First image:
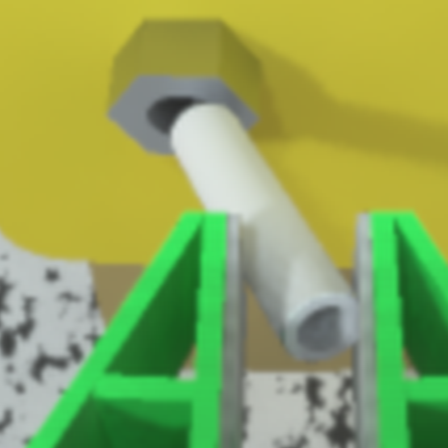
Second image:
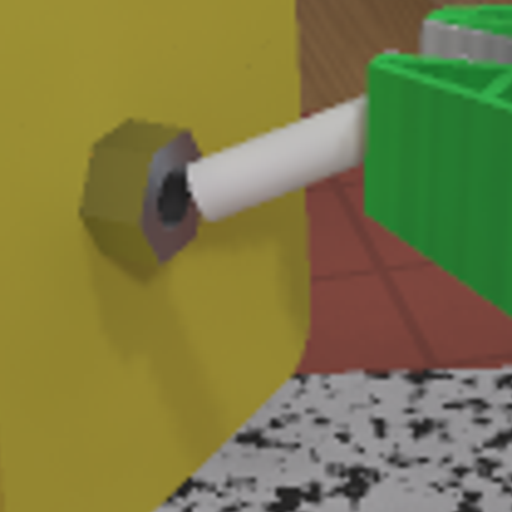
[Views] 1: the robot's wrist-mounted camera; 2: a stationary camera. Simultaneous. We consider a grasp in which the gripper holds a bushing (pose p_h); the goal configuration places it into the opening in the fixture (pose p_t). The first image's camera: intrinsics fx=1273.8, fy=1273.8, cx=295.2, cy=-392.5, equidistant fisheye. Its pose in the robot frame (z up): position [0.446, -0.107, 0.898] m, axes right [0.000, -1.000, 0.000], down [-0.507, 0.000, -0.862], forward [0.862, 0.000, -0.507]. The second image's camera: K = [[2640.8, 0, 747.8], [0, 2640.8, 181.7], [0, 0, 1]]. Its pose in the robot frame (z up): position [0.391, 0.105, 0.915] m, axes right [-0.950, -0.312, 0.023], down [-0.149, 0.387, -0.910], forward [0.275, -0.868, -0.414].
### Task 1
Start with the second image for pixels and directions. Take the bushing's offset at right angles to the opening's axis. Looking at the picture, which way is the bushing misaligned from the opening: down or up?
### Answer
Up
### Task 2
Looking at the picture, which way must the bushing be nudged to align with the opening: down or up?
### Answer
Down
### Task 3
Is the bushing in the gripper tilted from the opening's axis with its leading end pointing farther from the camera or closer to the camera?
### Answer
closer
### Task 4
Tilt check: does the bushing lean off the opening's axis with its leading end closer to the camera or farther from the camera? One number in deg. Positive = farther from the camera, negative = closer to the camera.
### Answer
-7.6
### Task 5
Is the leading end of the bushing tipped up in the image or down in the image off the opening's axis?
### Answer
down
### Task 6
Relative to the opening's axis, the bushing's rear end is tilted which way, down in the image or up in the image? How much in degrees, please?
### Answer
up, 29.9°
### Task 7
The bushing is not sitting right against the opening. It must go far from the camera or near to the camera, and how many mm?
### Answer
Near to the camera, by 1.9 mm.
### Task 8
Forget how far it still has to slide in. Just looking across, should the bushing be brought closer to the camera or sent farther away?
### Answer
closer
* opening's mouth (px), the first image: [182, 117]
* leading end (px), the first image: [205, 134]
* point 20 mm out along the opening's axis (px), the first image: [167, 316]
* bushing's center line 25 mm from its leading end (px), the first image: [304, 296]
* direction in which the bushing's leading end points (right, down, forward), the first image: [-0.33, -0.10, 0.94]
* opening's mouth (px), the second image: [174, 196]
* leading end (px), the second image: [201, 192]
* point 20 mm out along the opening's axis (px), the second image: [364, 228]
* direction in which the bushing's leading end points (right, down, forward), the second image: [-0.93, 0.35, 0.11]
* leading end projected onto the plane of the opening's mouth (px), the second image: [185, 190]
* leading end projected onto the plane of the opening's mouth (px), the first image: [206, 118]
